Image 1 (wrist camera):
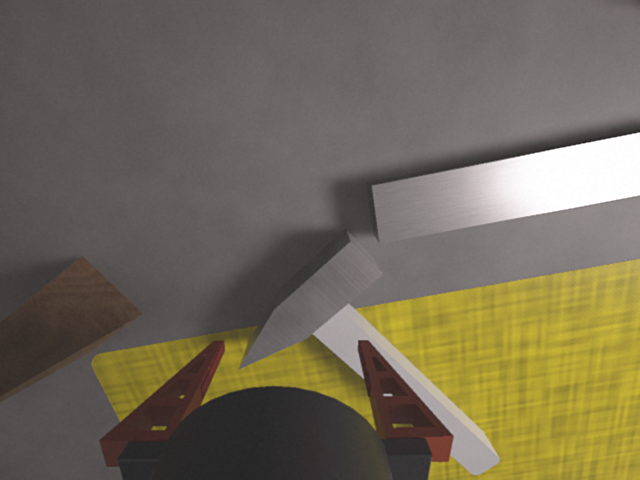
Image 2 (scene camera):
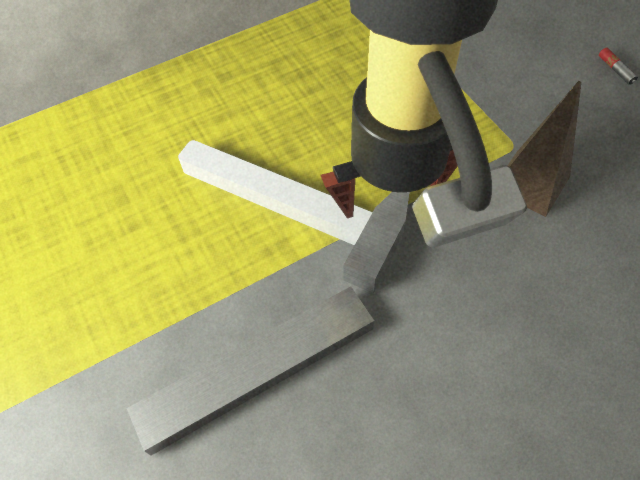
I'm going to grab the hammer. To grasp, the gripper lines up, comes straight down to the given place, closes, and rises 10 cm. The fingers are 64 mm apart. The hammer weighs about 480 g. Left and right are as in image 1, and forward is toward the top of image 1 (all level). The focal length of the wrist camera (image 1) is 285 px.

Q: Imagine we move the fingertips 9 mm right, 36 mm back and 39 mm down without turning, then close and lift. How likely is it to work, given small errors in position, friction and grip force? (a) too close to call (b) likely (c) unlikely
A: c

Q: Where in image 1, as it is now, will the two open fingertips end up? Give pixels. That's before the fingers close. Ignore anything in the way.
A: (261, 352) and (359, 352)

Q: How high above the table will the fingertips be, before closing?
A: 11 mm
